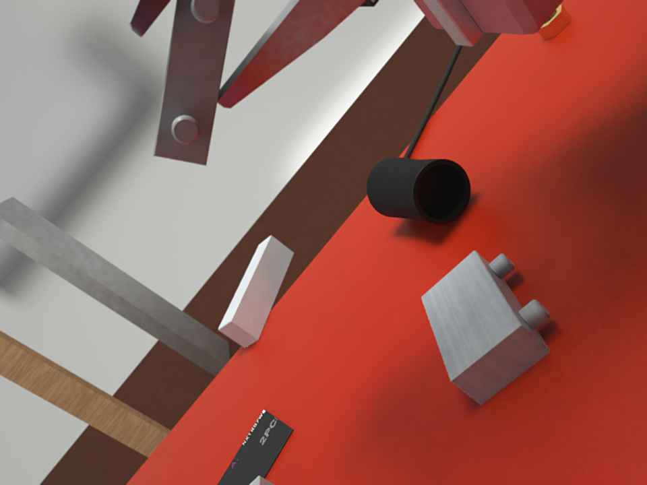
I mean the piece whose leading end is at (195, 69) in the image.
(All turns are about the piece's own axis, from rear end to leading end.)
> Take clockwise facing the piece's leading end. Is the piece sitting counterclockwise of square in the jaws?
Yes

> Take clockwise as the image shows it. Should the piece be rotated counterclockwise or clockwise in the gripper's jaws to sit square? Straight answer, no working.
Clockwise

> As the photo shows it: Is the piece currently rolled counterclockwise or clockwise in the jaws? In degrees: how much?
28 degrees counterclockwise
